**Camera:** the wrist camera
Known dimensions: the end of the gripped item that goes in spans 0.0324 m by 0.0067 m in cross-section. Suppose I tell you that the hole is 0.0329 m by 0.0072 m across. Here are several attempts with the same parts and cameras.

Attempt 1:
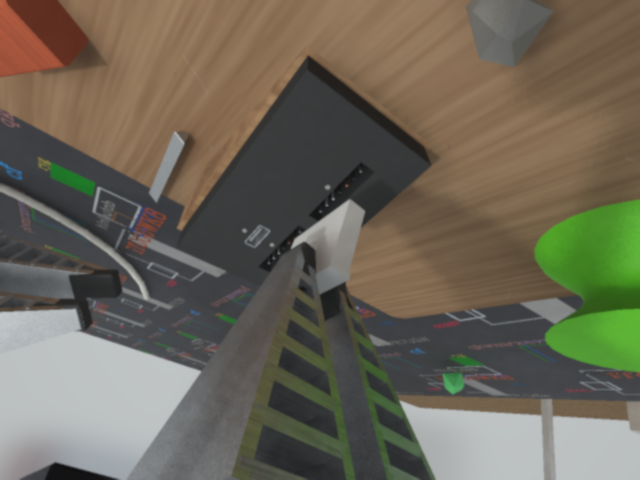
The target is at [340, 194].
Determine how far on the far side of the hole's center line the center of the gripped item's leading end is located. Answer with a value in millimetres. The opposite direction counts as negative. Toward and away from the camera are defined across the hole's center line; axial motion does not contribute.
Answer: -3.9

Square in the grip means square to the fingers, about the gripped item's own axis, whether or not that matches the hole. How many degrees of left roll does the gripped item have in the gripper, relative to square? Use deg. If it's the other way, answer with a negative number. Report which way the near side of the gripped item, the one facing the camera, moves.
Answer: 13

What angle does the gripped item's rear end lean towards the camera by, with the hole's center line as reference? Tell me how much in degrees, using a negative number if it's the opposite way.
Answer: -5

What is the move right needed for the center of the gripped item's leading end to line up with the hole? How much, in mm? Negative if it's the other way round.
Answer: 5.4

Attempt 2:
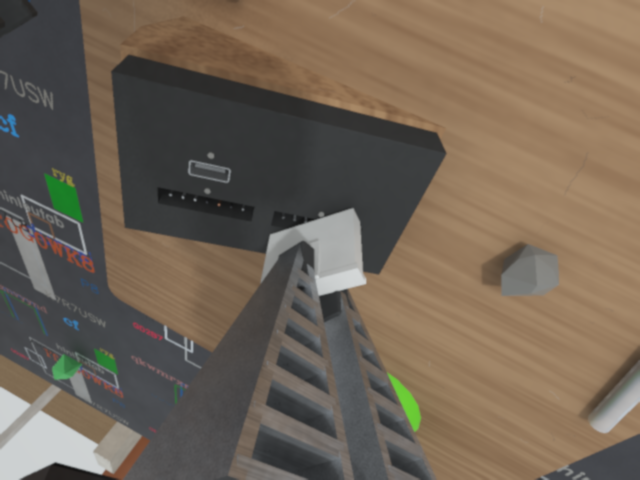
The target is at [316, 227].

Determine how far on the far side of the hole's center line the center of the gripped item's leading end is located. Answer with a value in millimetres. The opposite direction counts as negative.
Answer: -1.8

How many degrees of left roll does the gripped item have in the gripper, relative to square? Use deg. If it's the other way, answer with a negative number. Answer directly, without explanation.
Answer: -15

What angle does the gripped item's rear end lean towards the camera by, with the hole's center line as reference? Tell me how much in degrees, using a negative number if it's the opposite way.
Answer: 1

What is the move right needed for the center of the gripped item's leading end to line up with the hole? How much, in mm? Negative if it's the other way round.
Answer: 1.0

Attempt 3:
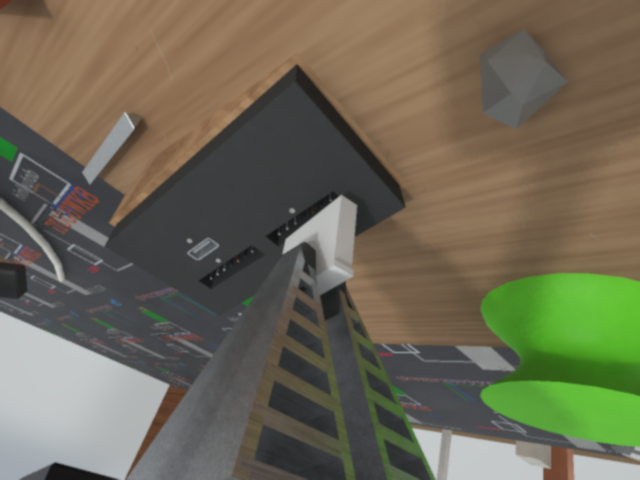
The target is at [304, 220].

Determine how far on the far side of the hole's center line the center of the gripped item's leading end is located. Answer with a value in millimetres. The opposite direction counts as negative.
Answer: -2.5

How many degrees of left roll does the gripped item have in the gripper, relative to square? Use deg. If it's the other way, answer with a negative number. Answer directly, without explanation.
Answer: 12

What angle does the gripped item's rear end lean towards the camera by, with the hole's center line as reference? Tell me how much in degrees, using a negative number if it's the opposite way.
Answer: -8

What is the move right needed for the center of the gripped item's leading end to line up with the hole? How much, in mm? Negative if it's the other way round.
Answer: -5.4

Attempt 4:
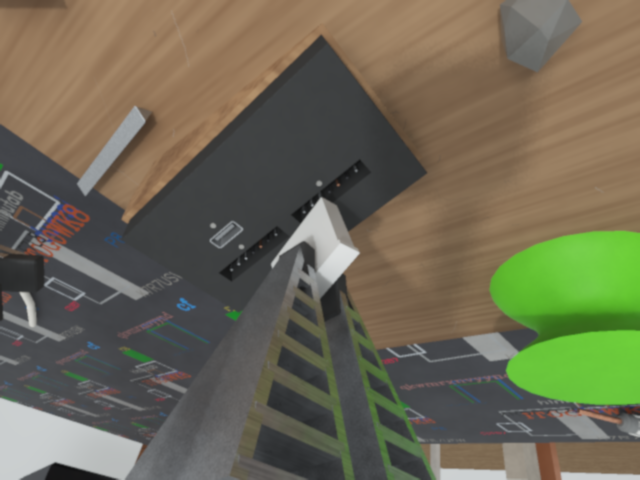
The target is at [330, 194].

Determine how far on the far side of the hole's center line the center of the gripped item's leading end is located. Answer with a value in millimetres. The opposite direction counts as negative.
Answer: 8.1

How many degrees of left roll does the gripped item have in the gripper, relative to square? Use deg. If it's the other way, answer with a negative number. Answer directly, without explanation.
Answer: 14

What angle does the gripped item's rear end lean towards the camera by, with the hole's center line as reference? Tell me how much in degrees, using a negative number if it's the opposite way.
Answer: 2

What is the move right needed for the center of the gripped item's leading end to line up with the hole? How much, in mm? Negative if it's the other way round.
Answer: 13.1

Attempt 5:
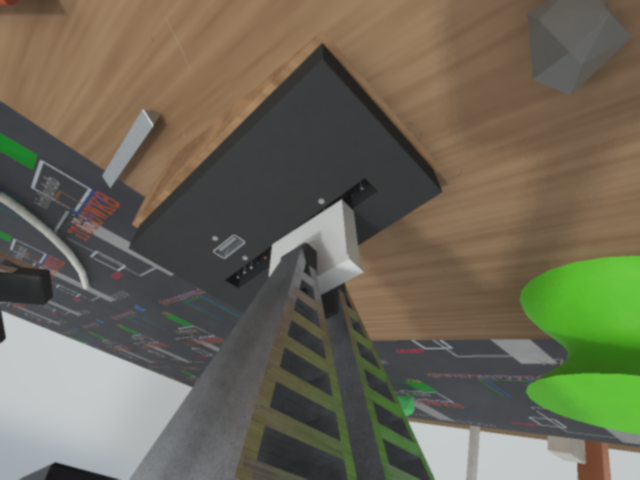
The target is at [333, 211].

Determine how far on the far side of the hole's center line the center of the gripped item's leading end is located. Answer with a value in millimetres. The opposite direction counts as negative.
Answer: 7.2

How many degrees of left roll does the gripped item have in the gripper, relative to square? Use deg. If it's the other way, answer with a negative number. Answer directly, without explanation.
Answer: 0

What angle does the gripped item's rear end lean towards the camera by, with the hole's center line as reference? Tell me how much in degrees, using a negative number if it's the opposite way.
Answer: 0

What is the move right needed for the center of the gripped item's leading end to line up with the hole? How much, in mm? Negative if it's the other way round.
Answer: 8.1

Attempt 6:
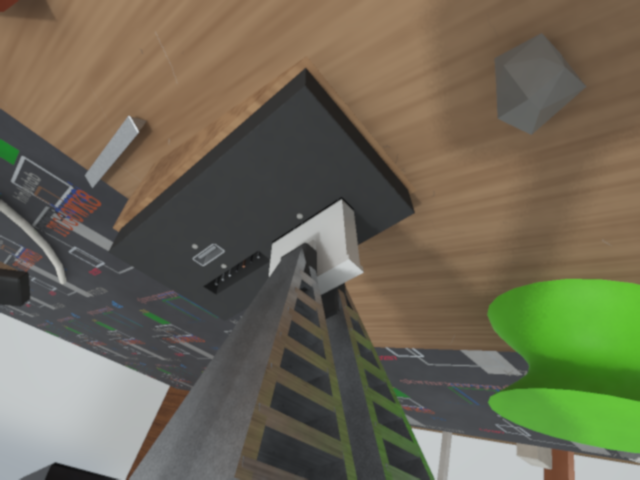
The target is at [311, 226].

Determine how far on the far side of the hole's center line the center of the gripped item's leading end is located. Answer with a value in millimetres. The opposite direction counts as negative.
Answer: 0.0

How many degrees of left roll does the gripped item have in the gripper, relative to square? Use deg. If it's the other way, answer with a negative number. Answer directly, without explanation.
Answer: 0

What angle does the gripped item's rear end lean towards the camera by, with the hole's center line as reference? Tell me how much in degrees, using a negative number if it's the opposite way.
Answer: 0

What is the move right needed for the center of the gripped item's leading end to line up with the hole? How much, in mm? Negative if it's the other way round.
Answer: 0.0

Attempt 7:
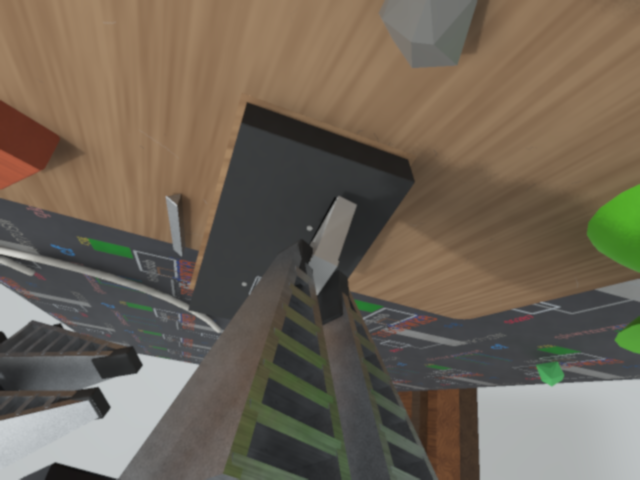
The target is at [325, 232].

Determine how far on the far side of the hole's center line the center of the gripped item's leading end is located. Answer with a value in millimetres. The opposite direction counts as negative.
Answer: -3.6

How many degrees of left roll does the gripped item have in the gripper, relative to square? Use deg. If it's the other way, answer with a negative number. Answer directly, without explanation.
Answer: 30

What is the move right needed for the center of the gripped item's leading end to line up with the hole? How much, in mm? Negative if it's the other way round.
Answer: -1.5

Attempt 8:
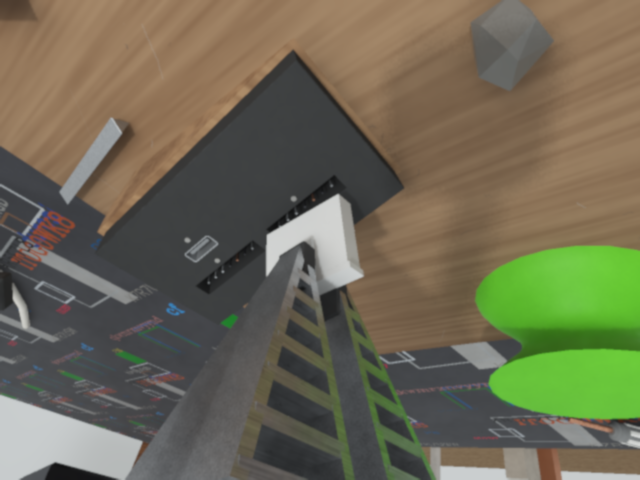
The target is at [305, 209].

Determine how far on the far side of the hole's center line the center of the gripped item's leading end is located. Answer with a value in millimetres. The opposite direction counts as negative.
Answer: 0.1

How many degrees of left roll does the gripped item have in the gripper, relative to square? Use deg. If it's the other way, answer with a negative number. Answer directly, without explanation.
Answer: -1

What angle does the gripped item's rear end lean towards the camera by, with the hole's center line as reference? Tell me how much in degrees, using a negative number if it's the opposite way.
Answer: -15

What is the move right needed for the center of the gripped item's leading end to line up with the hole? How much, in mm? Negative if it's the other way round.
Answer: 0.2
